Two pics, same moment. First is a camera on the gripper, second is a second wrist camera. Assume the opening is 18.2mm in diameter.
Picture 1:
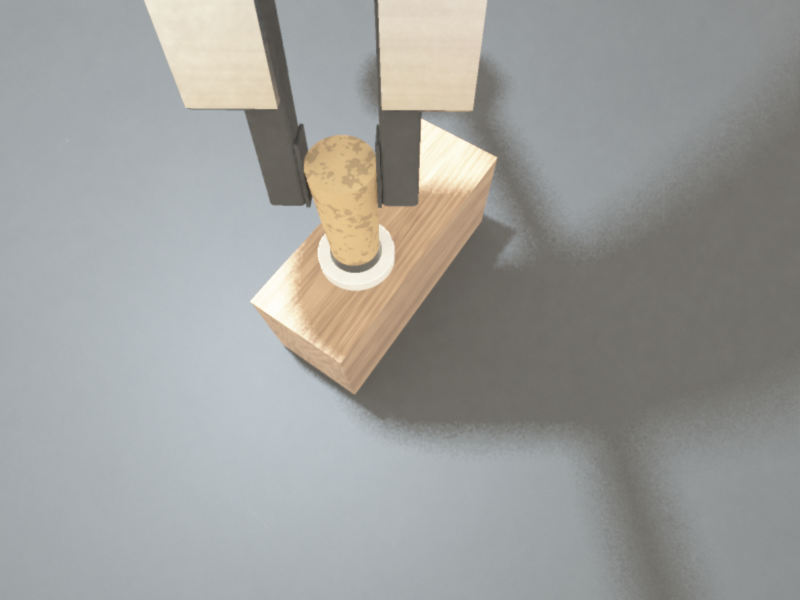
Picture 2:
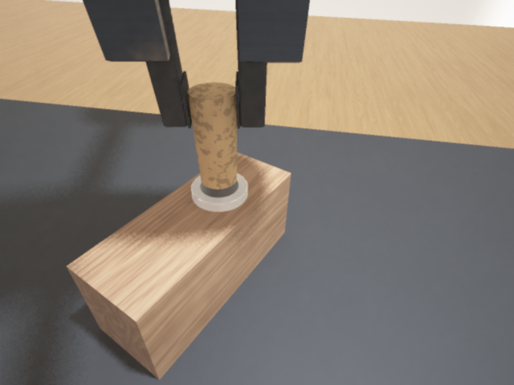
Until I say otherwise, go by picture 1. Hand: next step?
It's lined up and straight, so slide it straight in.
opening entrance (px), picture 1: (356, 249)
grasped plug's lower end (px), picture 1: (354, 243)
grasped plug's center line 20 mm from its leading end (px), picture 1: (348, 210)
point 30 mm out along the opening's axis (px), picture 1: (345, 197)
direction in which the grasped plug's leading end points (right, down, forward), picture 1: [-0.01, 0.39, 0.92]
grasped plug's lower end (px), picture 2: (219, 178)
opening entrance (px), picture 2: (219, 185)
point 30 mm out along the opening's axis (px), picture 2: (215, 128)
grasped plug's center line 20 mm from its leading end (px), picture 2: (216, 140)
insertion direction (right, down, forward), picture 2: [-0.02, 0.78, 0.63]
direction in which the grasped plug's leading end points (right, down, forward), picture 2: [-0.01, 0.79, 0.61]
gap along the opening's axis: 4.2 mm
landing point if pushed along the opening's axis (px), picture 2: (219, 185)
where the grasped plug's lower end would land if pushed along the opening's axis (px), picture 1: (356, 250)
